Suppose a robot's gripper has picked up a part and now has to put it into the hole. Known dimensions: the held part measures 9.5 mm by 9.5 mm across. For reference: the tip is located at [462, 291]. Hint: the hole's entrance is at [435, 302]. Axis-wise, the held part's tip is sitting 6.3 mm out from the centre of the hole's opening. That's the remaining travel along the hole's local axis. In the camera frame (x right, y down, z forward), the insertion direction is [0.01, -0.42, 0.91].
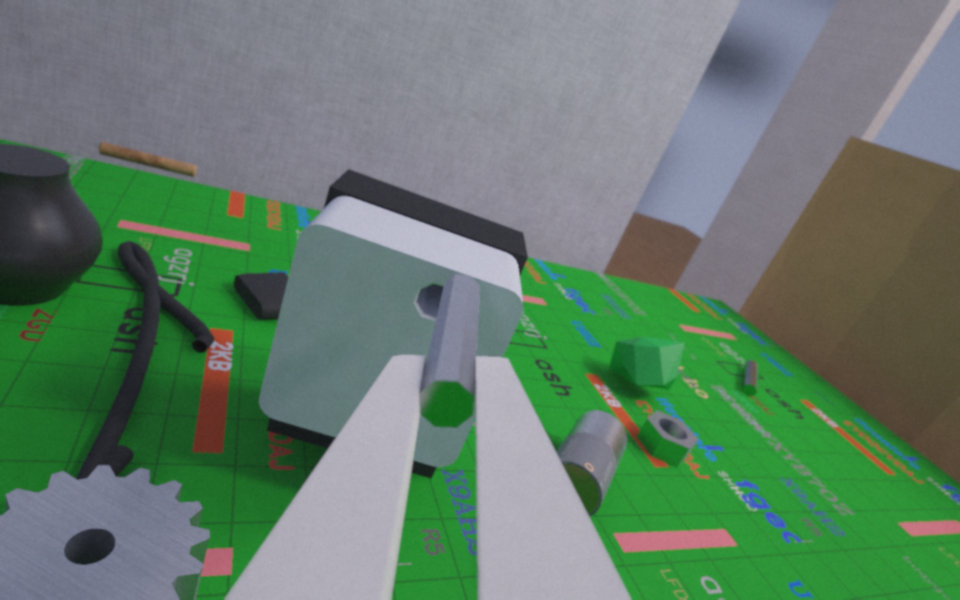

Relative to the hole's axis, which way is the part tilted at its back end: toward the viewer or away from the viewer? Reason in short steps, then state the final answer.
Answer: Tip at [462, 291]
50 mm back along its center line: [448, 389]
If it were straight, that would be at [450, 402]
The difference has a component of 12.6 px toward the viewer
At about 4.55 px/mm, that's 12.6 / 4.55 = 2.8 mm
Its back end leans asin(2.8 / 50) = 3° that way, so its tip points away from the viewer
So: toward
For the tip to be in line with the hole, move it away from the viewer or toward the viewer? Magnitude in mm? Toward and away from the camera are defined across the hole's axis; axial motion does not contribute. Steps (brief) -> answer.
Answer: Tip at [462, 291], hole at [435, 302]
Gap along the axis ≈ 6.3 mm
Pushed straight in, it lands at [463, 282]
Its miss has a component of 24.3 px toward the viewer
Scale that way ≈ 3.26 px/mm
Offset = 24.3 / 3.26 = 7.5 mm
So: away, 7.5 mm
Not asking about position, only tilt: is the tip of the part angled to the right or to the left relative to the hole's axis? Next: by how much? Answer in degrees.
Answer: right, 1 degree
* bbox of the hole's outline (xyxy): [416, 285, 453, 319]
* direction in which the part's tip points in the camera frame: [0.02, -0.37, 0.93]
